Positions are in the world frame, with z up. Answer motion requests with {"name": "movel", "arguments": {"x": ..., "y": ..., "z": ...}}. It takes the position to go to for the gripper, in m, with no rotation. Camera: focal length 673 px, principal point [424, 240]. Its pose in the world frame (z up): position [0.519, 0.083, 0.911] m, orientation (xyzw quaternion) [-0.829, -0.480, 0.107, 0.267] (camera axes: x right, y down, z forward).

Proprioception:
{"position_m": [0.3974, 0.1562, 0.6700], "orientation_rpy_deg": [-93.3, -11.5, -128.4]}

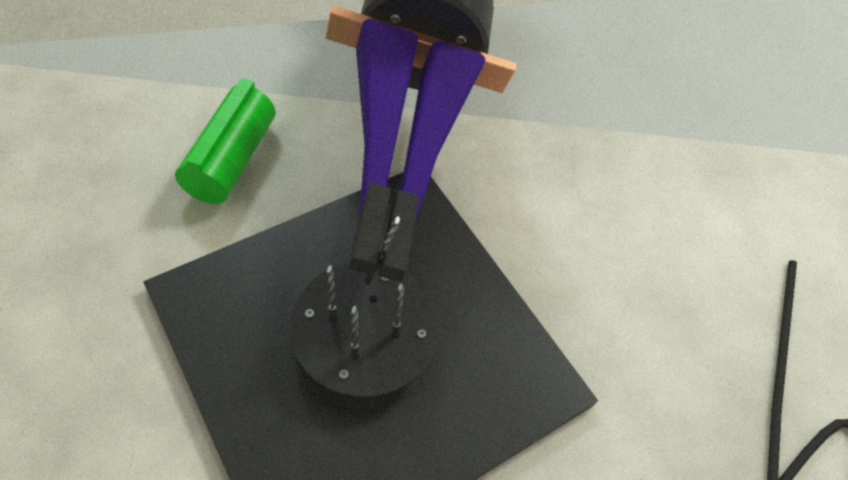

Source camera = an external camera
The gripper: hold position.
{"name": "movel", "arguments": {"x": 0.3974, "y": 0.1562, "z": 0.6700}}
